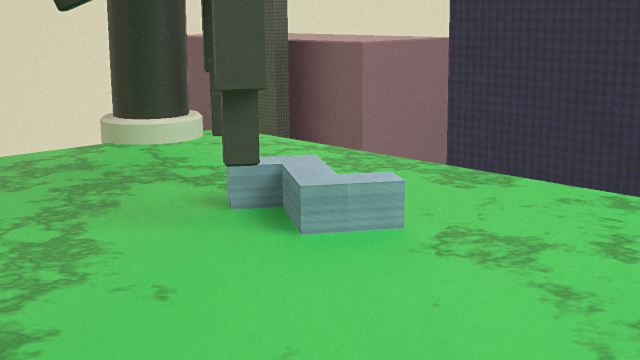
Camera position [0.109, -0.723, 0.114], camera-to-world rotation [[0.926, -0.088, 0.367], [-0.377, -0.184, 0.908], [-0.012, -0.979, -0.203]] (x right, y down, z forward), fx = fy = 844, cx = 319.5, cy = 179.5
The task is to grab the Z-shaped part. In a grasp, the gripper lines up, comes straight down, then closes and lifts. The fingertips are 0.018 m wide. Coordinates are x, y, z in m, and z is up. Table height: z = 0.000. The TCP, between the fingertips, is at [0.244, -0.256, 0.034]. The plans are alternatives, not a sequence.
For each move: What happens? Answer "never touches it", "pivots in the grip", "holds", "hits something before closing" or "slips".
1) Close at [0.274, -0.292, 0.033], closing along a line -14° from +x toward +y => never touches it
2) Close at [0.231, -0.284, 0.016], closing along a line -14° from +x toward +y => hits something before closing
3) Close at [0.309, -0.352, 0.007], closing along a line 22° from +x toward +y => slips
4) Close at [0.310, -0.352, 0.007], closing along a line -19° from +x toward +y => hits something before closing
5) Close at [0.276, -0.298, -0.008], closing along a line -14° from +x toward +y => hits something before closing
